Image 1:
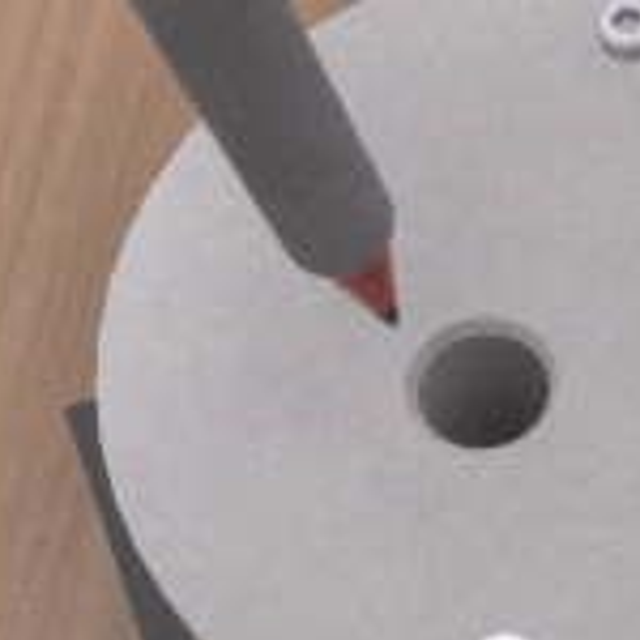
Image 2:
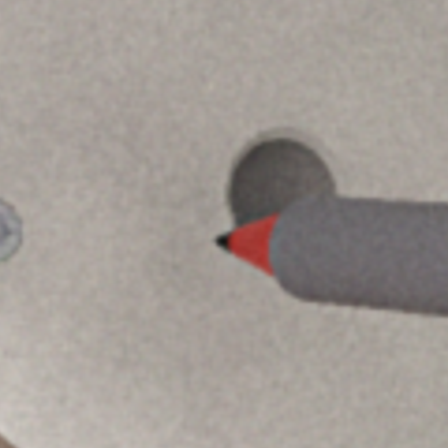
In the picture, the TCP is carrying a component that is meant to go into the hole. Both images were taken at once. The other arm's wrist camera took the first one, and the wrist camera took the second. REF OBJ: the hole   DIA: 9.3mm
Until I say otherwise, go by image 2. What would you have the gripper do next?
Swing the component's tail end 7 degrees toward the top of the picture and 4 degrees to the near side, pivoting on its leading end. Move the component 2.5 mm toward the top of the picture and 7.0 mm to the far side. Then push it straight in.
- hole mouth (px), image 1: (481, 384)
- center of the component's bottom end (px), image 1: (394, 322)
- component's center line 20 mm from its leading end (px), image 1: (295, 148)
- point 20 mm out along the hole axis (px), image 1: (416, 184)
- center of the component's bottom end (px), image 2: (219, 240)
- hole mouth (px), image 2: (289, 197)
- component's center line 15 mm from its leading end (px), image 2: (337, 250)
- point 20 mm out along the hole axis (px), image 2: (432, 177)
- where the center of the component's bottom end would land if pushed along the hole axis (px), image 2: (212, 241)
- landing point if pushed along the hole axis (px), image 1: (397, 332)
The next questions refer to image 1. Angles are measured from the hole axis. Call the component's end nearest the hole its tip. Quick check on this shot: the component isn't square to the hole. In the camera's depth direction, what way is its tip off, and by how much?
Away from the camera, 5°
